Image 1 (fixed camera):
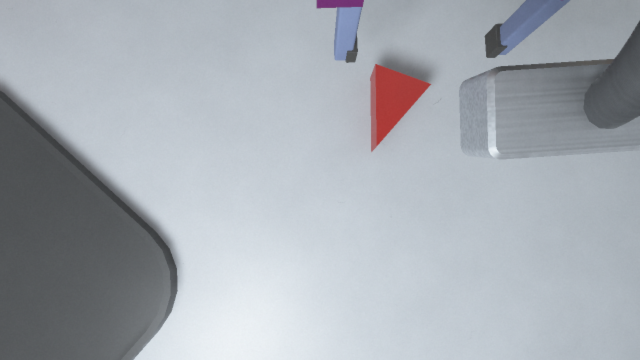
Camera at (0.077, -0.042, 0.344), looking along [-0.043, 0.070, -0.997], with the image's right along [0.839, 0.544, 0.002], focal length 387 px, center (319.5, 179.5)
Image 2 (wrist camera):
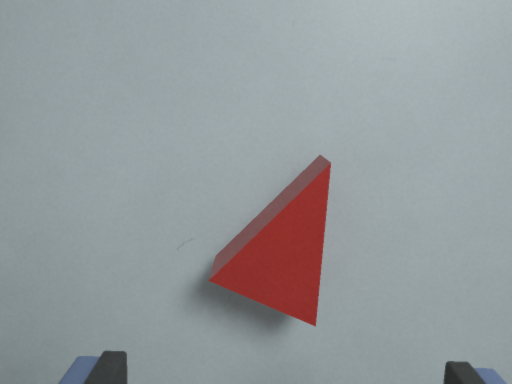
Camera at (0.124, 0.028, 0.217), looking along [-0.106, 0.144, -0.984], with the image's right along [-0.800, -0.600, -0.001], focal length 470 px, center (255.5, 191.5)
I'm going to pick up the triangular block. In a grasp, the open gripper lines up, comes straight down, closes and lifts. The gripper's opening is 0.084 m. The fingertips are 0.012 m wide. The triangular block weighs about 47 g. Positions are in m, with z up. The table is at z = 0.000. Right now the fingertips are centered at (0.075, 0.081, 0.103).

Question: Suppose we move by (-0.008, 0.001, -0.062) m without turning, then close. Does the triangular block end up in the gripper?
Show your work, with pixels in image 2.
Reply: Open fingertips: (185, 301) and (395, 308)
Their height above the table: 0.041 m
Way in: clear.
Between the pads: nothing. They close 0.008 m short of it.
Answer: No
